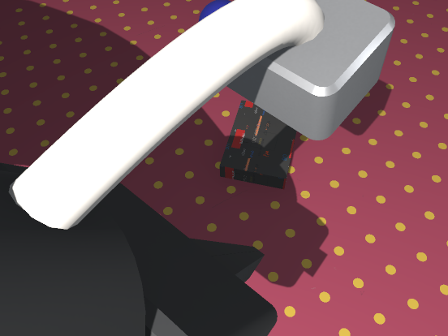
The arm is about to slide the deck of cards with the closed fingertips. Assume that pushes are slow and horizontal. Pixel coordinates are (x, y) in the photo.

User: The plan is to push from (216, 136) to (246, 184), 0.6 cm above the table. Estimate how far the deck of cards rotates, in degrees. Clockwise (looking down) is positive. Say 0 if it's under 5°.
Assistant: -28
